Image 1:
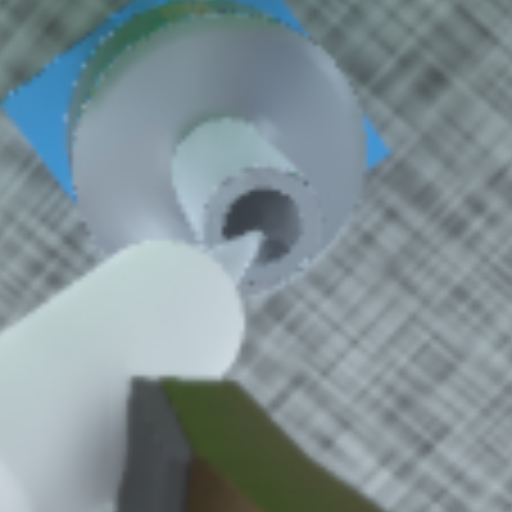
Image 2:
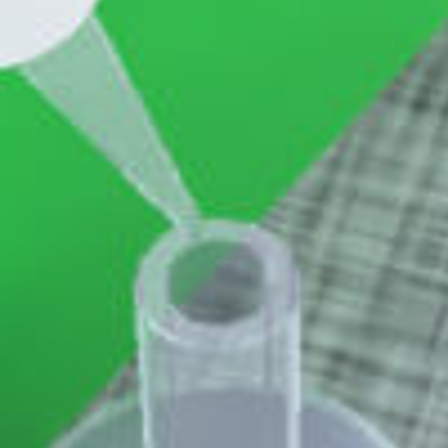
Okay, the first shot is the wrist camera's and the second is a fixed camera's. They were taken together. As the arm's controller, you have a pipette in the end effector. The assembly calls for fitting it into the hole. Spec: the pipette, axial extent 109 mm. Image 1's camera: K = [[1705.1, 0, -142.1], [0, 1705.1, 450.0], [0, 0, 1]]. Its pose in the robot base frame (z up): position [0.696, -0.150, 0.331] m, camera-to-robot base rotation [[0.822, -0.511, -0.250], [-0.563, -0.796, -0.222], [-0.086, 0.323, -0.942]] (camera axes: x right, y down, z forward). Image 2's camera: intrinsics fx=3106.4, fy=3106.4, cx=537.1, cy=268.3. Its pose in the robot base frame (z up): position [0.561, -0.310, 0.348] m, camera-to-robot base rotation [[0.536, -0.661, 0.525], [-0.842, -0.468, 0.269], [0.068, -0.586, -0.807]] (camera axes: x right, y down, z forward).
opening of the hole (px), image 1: (262, 226)
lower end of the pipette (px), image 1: (256, 237)
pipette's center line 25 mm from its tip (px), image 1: (208, 280)
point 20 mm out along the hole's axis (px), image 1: (285, 260)
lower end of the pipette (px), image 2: (195, 230)
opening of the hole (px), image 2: (217, 282)
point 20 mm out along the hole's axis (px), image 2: (214, 152)
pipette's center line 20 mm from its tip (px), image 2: (117, 124)
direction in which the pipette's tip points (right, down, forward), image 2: [0.25, 0.45, 0.86]
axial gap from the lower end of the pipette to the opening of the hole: 8.7 mm
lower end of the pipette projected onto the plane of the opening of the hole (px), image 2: (197, 284)
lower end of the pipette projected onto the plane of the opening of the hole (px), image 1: (247, 223)
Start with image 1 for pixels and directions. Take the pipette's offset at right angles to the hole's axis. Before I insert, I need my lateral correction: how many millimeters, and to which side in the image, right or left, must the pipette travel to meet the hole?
1.9 mm, right
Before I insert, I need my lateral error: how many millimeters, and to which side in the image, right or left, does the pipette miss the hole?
1.9 mm, left
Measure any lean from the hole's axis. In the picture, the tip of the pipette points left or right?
right
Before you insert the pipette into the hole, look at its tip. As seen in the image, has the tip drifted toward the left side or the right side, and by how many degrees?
The right side, 19.9 degrees
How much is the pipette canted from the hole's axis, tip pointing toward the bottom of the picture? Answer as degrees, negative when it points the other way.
-0.4
